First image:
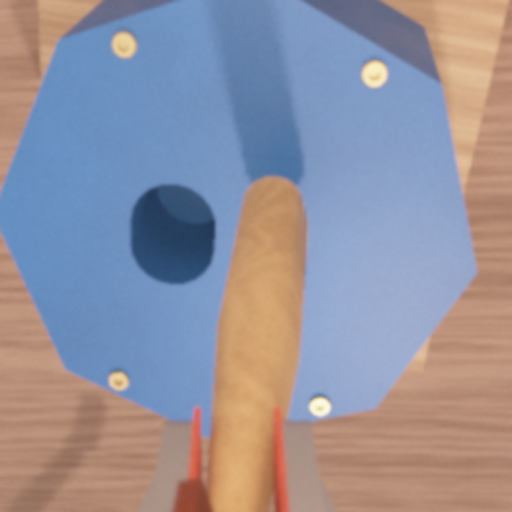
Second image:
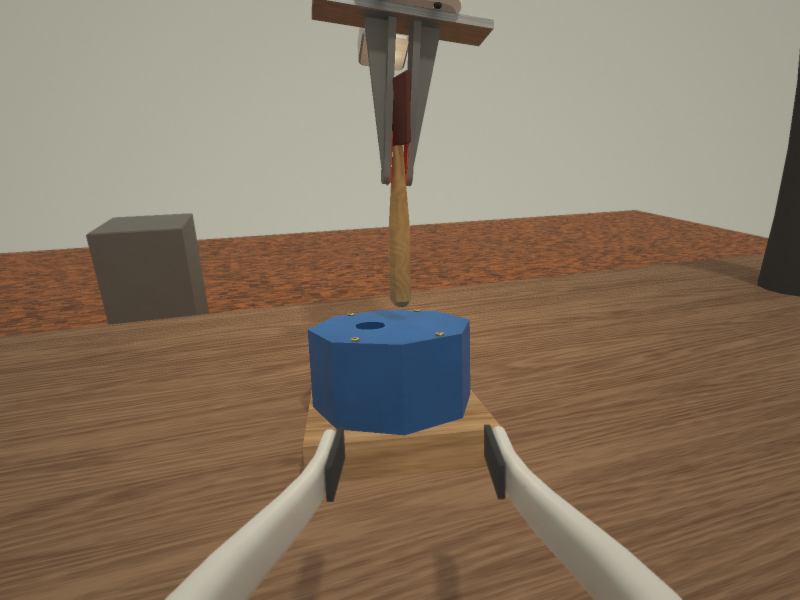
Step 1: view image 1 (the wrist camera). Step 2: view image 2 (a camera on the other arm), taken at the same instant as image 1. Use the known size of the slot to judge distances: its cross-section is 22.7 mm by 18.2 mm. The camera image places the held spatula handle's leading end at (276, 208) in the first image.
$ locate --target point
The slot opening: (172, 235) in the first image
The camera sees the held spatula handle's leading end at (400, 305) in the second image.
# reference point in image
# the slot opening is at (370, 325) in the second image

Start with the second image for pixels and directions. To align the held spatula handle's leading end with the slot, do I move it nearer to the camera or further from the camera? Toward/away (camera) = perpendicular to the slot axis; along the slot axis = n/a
nearer
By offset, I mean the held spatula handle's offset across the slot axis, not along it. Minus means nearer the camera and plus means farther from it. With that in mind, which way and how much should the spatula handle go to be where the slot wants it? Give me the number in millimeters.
-14.5 mm
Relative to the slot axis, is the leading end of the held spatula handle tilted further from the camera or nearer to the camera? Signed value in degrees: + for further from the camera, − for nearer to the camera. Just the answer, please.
2
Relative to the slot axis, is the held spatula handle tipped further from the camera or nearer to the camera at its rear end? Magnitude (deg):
2° nearer
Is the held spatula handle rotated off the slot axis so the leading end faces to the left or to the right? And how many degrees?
1° left
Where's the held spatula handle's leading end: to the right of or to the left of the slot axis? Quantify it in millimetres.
20.2 mm right
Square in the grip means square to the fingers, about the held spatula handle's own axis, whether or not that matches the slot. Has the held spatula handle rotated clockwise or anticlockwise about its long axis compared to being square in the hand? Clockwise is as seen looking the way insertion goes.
anticlockwise
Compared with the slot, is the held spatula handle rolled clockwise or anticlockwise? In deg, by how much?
19° anticlockwise
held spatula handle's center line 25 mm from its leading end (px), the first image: (268, 266)
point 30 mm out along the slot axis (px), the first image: (148, 298)
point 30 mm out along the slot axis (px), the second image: (368, 278)
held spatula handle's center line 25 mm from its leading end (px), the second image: (399, 267)
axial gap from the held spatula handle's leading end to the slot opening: 9.6 mm
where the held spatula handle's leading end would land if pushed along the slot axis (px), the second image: (401, 319)
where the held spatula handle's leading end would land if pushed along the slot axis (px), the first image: (279, 190)
